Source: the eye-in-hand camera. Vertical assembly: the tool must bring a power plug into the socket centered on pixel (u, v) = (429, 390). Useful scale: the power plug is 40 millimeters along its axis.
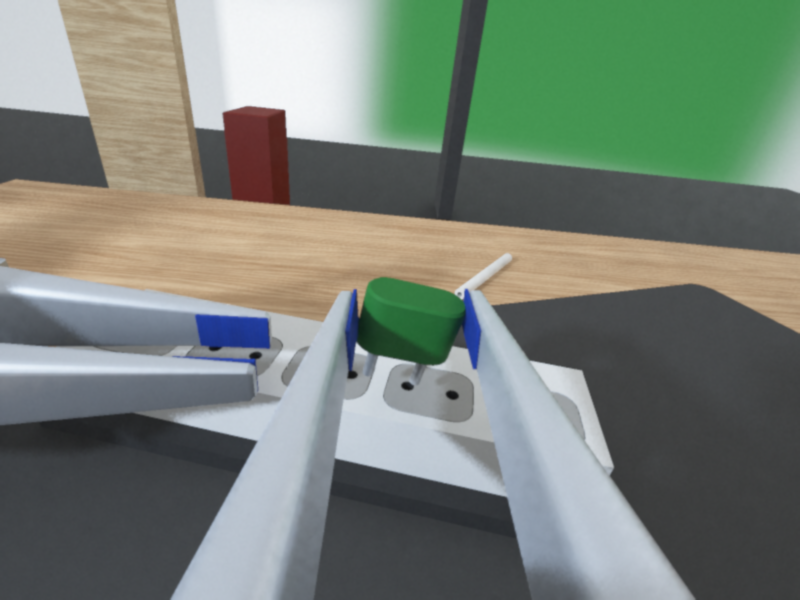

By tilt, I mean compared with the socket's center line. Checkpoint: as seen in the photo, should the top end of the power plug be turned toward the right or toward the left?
left
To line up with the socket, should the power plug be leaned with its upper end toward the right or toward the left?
Its upper end should be leaned toward the left.
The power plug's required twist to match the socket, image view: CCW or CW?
CW
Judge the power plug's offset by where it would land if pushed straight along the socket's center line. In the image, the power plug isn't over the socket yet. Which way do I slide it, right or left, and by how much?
Right, 16.3 mm
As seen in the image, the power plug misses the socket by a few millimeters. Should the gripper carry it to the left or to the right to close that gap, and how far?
To the right, 16.3 mm
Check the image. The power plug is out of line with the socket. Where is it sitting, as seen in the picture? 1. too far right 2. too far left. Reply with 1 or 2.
2
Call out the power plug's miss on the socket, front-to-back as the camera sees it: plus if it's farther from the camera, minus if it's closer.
-6.3 mm
